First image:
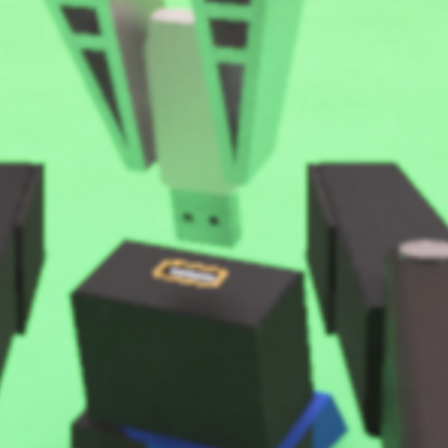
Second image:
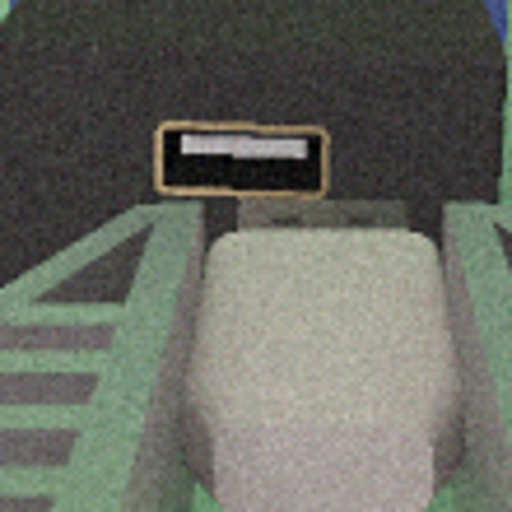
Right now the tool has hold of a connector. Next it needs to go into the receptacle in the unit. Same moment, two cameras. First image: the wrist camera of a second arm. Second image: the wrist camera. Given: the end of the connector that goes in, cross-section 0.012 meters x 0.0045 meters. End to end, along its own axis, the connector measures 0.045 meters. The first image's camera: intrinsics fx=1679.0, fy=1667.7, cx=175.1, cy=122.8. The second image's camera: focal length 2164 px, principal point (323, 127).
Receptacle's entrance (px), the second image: (242, 160)
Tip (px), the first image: (209, 239)
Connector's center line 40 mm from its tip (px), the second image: (324, 434)
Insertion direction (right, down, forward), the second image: [0.00, -0.23, 0.97]
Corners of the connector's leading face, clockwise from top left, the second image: (240, 199), (406, 199), (405, 258), (241, 258)
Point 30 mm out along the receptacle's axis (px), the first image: (174, 134)
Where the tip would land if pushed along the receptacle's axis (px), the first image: (214, 285)
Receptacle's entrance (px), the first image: (190, 273)
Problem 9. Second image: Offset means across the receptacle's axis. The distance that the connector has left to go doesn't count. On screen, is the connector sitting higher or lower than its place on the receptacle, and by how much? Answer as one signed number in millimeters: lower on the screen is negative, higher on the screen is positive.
-3 mm
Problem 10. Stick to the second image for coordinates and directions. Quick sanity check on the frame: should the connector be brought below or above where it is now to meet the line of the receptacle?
Above
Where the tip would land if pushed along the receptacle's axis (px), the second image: (323, 193)
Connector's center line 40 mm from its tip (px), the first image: (187, 44)
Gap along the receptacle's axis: 10 mm
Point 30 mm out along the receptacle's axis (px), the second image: (225, 276)
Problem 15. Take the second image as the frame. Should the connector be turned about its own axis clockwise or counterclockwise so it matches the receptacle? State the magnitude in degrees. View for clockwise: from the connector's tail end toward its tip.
Clockwise, 2°
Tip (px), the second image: (323, 229)
